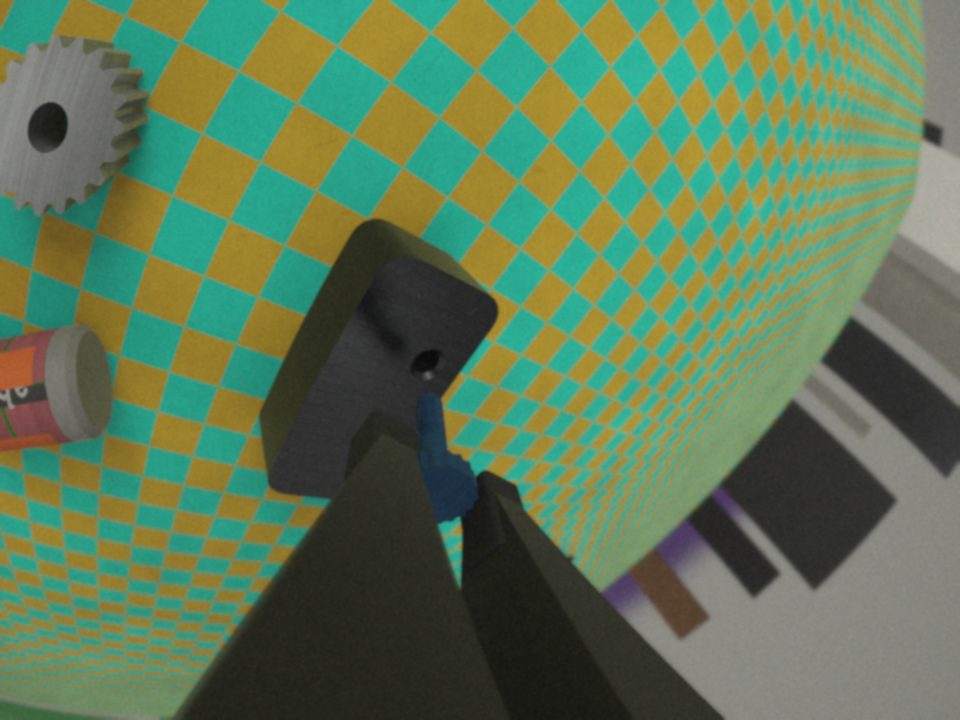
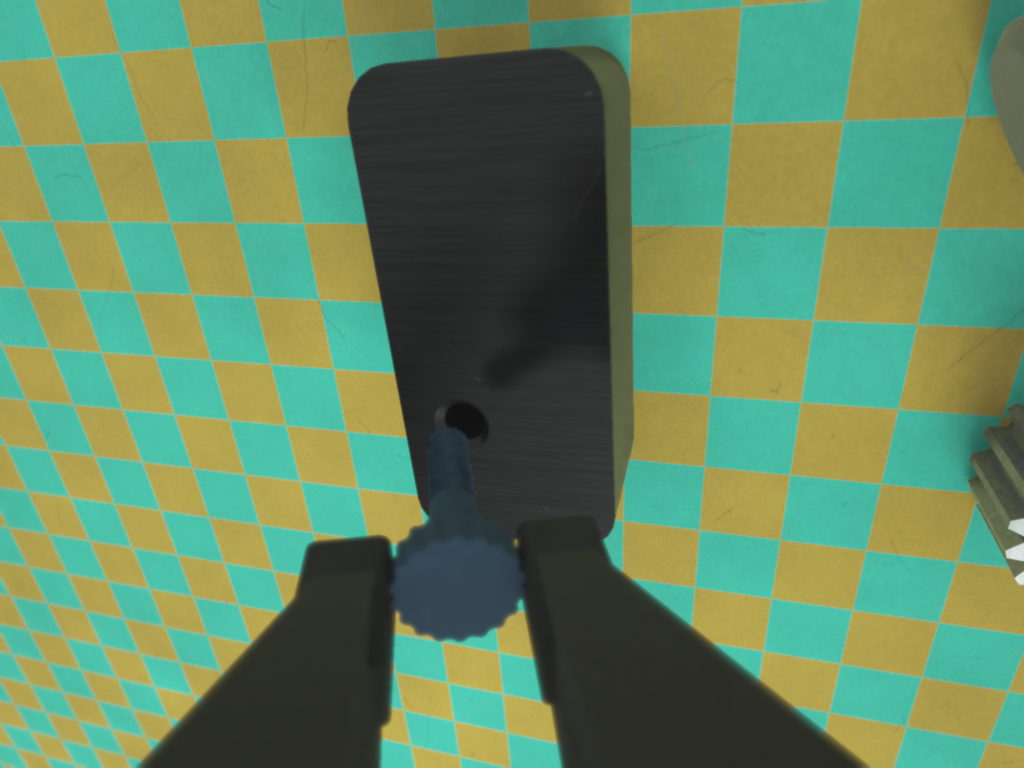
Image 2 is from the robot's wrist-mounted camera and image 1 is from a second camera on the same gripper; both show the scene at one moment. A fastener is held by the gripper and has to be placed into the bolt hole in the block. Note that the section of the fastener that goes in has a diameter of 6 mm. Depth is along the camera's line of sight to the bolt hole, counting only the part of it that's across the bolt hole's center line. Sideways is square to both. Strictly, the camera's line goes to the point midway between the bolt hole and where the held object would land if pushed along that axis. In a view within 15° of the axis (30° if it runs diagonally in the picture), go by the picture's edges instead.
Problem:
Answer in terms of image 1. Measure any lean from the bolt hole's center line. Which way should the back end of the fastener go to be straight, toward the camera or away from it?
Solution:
Away from the camera, by 20°.

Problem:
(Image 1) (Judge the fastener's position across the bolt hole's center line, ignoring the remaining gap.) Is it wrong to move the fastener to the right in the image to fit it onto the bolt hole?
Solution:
No

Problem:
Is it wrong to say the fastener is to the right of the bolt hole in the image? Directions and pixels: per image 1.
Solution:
Yes

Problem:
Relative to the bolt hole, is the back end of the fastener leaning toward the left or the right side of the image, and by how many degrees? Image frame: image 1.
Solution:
Toward the left side, 13 degrees

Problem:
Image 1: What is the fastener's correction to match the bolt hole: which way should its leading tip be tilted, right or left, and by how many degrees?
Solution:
Left, 13 degrees
